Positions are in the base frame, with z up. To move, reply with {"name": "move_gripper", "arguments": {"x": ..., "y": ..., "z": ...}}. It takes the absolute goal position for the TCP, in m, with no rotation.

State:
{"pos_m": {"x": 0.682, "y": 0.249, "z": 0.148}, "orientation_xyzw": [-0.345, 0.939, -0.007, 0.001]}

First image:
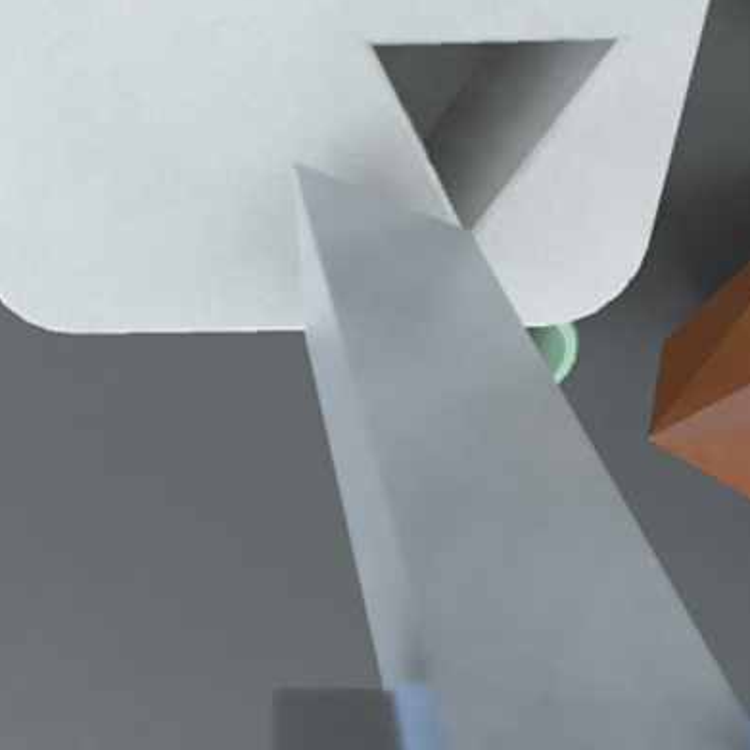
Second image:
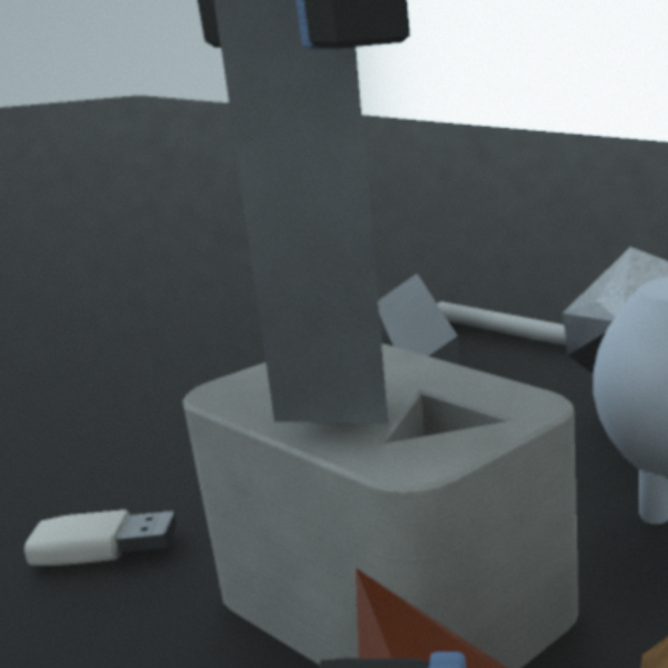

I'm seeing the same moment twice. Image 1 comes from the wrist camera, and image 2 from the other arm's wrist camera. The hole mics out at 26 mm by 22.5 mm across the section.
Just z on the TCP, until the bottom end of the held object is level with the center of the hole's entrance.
{"name": "move_gripper", "arguments": {"x": 0.682, "y": 0.249, "z": 0.145}}
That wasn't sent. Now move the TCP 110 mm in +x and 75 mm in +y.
{"name": "move_gripper", "arguments": {"x": 0.792, "y": 0.324, "z": 0.148}}
